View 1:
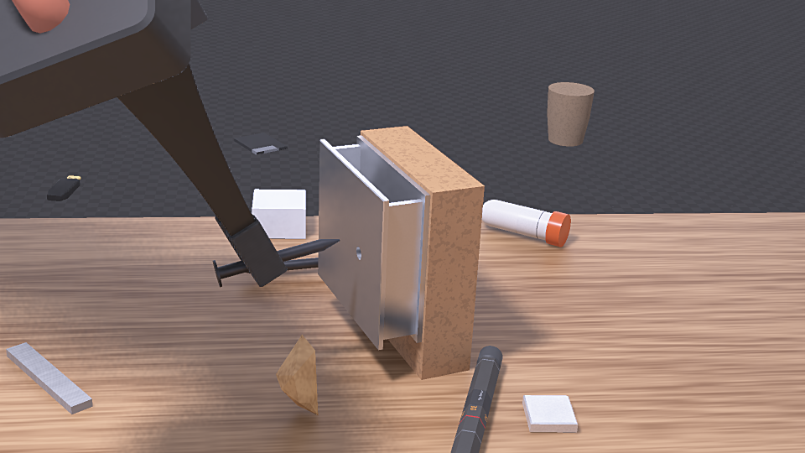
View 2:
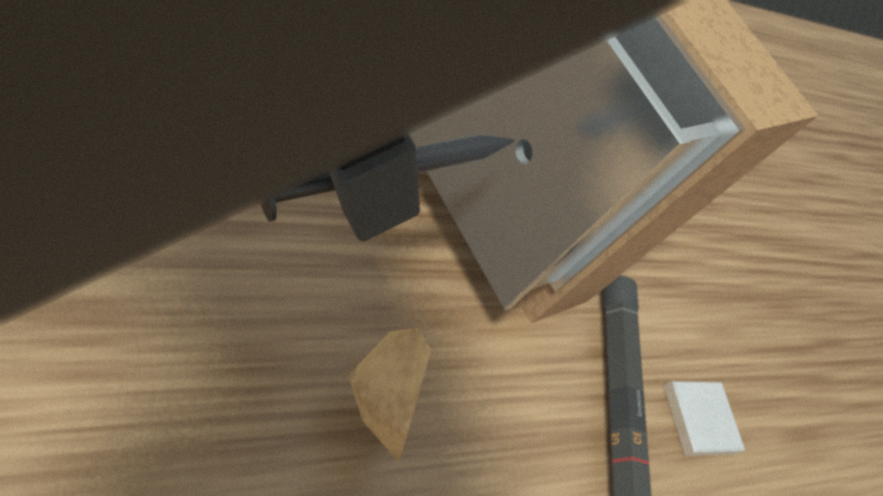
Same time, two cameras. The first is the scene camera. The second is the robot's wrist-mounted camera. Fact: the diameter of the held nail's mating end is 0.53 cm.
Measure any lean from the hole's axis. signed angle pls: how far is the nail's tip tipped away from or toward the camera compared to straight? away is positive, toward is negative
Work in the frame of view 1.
-10°
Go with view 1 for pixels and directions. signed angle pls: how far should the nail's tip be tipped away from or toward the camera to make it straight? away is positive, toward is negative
+10°
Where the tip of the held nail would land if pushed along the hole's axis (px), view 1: (360, 237)
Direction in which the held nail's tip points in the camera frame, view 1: [0.94, -0.26, 0.22]
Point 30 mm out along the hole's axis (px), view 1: (294, 262)
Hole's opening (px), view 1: (358, 253)
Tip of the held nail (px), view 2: (513, 140)
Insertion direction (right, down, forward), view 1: [0.91, -0.13, 0.39]
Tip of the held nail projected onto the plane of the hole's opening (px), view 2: (546, 134)
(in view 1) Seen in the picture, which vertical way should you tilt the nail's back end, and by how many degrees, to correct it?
Up, 7°
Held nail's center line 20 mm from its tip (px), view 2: (430, 157)
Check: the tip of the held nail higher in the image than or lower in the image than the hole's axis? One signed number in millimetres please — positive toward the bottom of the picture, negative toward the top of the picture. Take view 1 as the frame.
-6.8
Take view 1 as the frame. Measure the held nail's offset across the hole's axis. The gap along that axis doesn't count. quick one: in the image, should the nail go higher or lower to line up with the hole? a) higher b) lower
b
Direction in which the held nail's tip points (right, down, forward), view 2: [0.90, -0.23, 0.38]
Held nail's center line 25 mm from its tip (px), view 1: (284, 255)
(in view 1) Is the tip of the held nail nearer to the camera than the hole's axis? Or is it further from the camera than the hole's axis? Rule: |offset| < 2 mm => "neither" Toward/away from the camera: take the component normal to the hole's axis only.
Nearer
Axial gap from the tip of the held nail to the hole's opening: 9.9 mm
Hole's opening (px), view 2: (523, 151)
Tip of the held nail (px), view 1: (339, 240)
